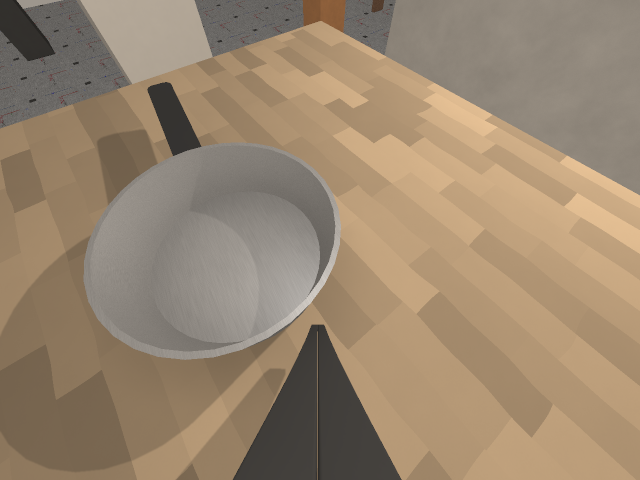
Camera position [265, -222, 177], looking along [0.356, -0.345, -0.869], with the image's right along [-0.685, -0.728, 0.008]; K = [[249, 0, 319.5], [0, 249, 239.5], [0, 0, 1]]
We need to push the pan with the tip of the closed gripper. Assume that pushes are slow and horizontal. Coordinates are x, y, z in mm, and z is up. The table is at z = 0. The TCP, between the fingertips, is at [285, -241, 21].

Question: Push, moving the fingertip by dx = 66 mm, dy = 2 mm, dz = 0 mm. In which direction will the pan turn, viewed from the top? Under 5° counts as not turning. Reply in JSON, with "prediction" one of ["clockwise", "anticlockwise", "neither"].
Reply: {"prediction": "neither"}
